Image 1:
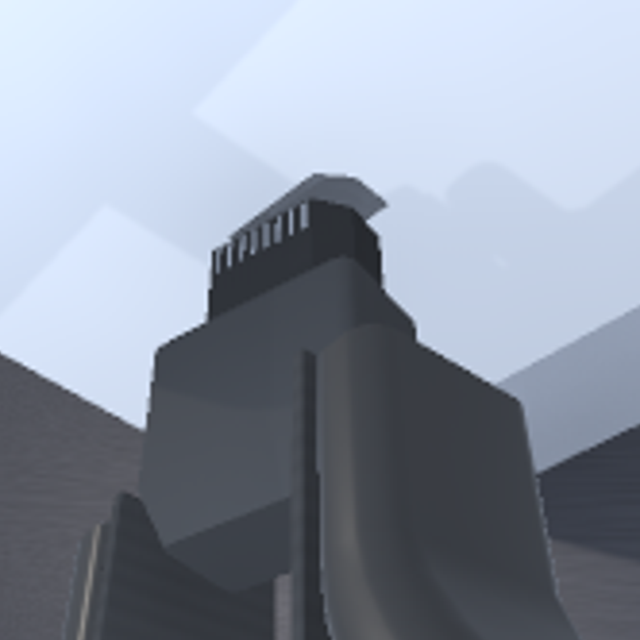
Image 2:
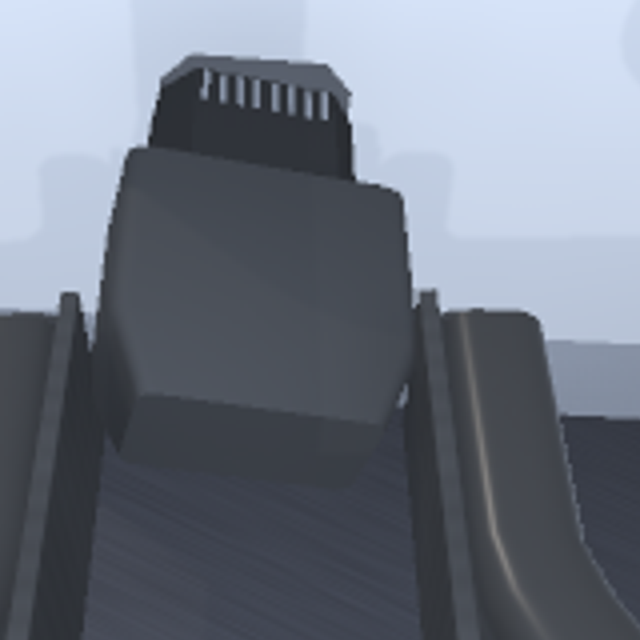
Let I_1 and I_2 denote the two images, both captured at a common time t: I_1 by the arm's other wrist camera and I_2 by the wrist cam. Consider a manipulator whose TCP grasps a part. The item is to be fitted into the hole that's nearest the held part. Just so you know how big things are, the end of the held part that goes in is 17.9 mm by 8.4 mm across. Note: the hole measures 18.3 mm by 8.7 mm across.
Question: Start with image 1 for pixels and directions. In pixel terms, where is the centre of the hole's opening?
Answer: x=299, y=227
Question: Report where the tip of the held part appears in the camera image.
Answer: x=285, y=247
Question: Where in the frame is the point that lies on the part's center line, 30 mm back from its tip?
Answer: x=281, y=497
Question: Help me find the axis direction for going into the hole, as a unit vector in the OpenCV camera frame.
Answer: [0.00, -0.70, 0.71]
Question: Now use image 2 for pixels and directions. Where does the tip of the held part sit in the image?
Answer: x=254, y=111
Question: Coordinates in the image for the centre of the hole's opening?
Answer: x=255, y=93
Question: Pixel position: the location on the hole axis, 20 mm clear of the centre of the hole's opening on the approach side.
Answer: x=252, y=257
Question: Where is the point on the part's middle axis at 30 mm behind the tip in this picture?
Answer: x=250, y=396
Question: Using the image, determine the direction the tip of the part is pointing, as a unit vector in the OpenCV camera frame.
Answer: [0.00, -0.70, 0.71]
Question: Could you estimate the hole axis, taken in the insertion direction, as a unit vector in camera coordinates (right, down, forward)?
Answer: [0.00, -0.70, 0.72]
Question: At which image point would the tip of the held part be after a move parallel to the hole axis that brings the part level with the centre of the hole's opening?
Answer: x=255, y=78
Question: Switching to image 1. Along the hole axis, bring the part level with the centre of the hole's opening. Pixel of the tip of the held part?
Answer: x=285, y=218
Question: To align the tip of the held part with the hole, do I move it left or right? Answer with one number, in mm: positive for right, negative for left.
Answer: 1
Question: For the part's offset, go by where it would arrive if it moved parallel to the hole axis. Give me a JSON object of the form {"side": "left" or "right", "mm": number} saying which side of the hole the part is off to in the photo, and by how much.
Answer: {"side": "left", "mm": 1}
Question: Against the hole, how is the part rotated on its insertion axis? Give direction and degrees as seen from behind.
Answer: Clockwise 9°
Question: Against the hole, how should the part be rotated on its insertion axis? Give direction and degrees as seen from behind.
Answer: Anticlockwise 9°
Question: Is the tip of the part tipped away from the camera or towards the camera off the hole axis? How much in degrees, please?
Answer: 0°
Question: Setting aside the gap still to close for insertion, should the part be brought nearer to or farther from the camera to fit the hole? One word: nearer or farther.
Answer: farther
